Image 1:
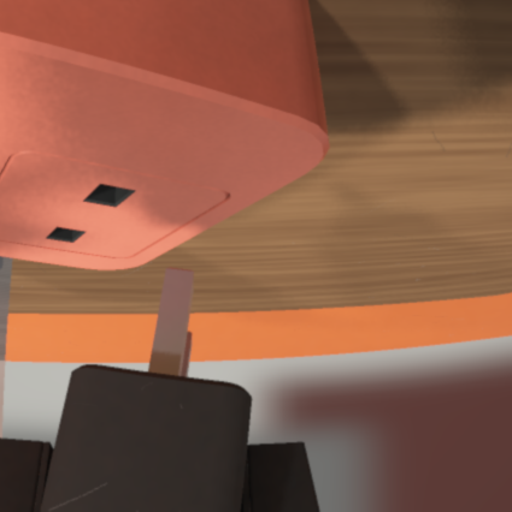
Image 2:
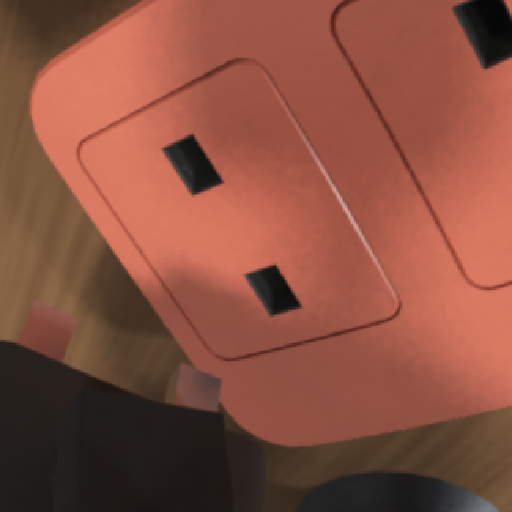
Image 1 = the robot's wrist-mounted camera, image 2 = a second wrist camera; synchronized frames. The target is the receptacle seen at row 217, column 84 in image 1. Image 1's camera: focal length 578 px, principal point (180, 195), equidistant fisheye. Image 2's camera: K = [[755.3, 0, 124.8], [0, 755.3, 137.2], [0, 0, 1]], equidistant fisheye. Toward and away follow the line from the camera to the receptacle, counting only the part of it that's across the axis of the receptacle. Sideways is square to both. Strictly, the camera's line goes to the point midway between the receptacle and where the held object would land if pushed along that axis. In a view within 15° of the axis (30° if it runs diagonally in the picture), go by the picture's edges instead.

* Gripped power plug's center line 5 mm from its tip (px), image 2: (118, 372)
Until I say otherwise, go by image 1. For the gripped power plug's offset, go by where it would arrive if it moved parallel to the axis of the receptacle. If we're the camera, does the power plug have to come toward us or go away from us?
toward us
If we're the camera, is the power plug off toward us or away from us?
away from us
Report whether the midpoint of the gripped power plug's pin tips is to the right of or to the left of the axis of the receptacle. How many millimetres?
16 mm right
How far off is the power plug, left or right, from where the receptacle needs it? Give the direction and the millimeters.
16 mm right
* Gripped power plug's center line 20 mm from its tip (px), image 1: (162, 426)
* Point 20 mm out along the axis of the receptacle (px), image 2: (176, 319)
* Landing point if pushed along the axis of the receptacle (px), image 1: (180, 223)
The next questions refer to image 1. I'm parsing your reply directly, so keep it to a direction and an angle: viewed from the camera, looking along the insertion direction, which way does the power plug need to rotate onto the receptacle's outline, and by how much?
clockwise 30°
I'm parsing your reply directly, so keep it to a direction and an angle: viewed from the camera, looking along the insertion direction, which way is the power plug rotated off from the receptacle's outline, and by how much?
counterclockwise 30°
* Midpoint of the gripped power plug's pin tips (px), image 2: (124, 347)
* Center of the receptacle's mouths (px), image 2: (234, 230)
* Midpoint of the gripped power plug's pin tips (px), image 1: (181, 309)
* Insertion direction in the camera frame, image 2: [0.45, -0.44, 0.78]
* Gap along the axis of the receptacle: 15 mm
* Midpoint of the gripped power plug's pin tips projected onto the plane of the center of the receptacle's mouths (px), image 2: (169, 285)
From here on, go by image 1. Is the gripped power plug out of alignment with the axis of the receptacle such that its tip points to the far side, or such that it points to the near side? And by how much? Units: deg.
14° to the far side
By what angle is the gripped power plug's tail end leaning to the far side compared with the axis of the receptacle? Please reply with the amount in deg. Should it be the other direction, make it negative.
-14
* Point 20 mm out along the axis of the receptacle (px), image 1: (79, 335)
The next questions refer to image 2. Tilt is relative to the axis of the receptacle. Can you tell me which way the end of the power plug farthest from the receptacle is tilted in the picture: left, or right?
Right
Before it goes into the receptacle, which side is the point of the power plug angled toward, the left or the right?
It's angled toward the left.
